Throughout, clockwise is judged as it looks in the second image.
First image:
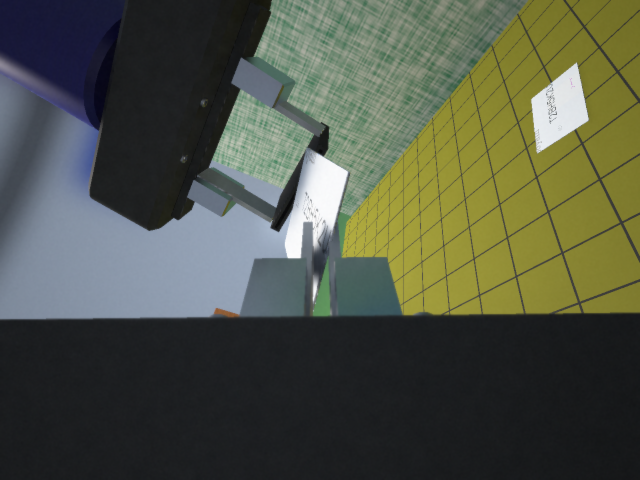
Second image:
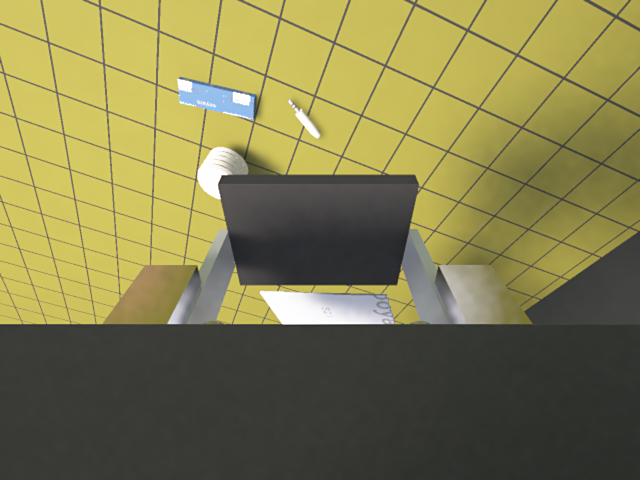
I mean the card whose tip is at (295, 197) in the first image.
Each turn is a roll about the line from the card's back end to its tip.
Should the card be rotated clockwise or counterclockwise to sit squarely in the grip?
clockwise
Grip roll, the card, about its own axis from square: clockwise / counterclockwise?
counterclockwise
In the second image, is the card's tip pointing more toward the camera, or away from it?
toward
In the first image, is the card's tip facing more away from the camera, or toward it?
away
